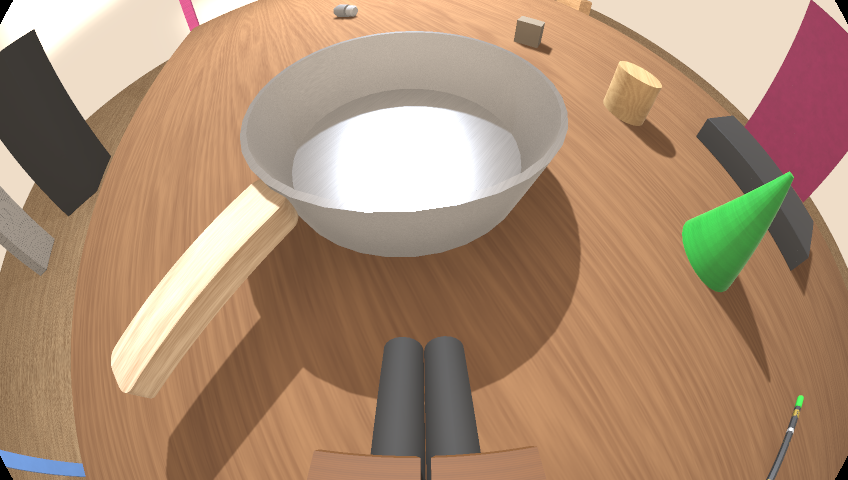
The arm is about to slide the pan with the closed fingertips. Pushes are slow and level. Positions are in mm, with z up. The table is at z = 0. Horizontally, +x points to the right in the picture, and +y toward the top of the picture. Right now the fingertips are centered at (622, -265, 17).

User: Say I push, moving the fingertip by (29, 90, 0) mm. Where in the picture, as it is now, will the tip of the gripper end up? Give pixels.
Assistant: (481, 167)

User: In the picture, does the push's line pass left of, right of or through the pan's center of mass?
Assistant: Right of it

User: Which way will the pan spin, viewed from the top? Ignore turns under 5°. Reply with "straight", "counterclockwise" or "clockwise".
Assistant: counterclockwise
